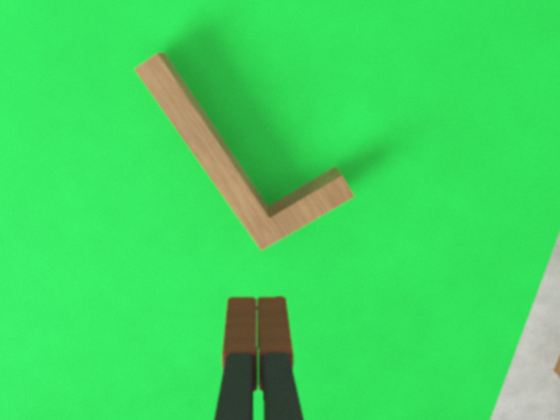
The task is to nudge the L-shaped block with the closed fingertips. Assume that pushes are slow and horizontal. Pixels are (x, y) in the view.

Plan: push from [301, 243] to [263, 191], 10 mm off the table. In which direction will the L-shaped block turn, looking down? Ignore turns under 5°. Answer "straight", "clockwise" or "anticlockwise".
straight

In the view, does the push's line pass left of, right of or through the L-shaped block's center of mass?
Through it

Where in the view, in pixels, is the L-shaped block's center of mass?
[241, 168]

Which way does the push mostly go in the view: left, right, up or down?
up
